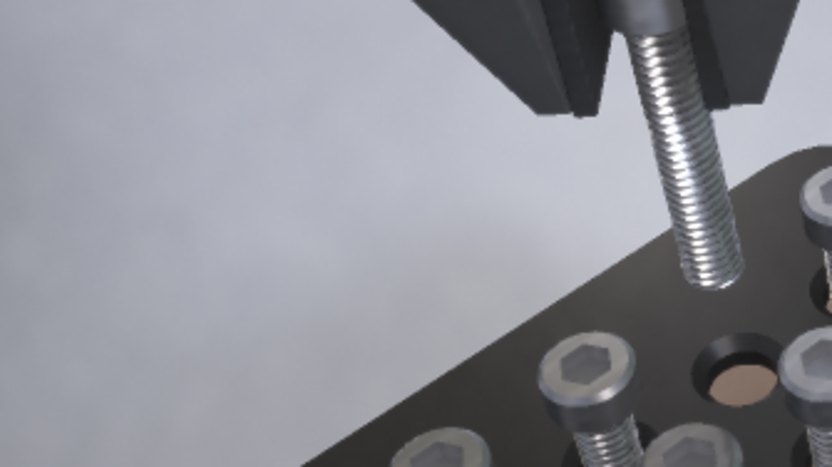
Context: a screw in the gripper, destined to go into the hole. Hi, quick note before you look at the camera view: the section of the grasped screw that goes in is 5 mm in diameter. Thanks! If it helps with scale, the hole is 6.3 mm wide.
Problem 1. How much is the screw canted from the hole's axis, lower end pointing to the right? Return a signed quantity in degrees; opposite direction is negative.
1

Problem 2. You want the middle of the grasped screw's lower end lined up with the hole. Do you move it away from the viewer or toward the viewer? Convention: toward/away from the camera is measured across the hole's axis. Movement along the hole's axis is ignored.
Away
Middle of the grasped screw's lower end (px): (714, 270)
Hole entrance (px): (740, 369)
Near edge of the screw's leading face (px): (718, 291)
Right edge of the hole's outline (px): (775, 361)
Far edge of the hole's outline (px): (734, 343)
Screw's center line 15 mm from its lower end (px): (682, 132)

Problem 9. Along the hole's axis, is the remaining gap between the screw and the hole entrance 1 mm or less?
No
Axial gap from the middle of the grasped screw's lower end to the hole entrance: 14.2 mm
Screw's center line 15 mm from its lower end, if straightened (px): (685, 131)
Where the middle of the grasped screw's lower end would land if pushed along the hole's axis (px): (738, 385)
